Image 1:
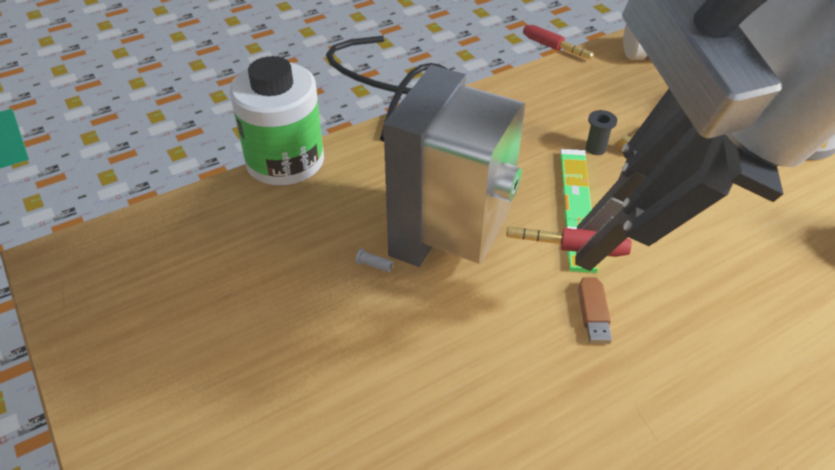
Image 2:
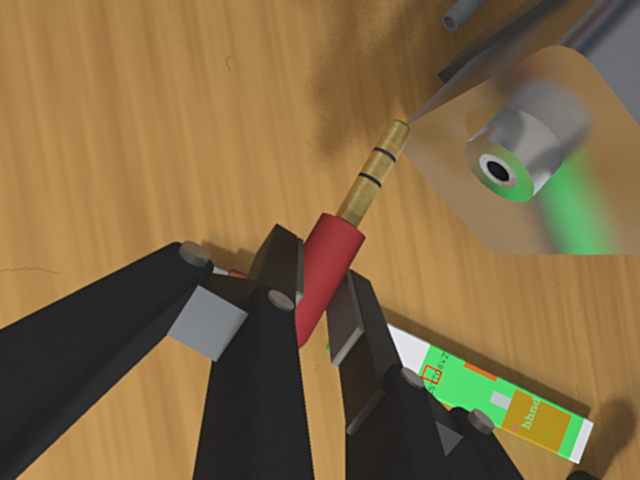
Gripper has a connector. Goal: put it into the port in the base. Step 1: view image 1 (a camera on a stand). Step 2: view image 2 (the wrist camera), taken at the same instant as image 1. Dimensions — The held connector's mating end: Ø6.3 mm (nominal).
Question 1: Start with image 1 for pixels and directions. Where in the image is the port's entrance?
(515, 185)

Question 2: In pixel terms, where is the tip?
(506, 231)

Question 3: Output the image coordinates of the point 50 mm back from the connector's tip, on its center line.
(600, 243)

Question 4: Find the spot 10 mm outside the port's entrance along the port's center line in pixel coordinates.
(532, 190)

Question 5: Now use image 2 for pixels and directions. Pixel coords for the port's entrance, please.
(497, 171)

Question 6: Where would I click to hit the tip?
(401, 124)

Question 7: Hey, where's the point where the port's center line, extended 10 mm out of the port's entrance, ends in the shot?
(470, 199)

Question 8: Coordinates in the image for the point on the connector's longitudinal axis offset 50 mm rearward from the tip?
(302, 297)

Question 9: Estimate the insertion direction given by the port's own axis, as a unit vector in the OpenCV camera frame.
[0.70, -0.69, 0.20]

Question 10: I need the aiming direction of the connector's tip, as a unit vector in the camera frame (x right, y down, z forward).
[0.50, -0.86, 0.15]

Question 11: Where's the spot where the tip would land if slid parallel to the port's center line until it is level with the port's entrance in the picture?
(413, 113)

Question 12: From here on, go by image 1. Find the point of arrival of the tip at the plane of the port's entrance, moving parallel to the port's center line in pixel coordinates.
(498, 229)

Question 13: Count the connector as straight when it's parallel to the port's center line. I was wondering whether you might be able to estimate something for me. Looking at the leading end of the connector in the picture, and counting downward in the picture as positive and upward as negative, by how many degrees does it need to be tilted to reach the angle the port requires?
-11°

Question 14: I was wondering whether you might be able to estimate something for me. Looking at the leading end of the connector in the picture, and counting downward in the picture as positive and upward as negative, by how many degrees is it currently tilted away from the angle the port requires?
+11°

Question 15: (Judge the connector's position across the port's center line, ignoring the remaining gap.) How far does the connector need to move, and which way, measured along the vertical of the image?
25.4 mm toward the top

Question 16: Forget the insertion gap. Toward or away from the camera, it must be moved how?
Away from the camera

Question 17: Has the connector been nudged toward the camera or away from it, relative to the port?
Toward it

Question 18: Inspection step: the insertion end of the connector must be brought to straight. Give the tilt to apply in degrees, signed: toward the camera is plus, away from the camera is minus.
-11°

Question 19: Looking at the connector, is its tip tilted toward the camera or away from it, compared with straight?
toward
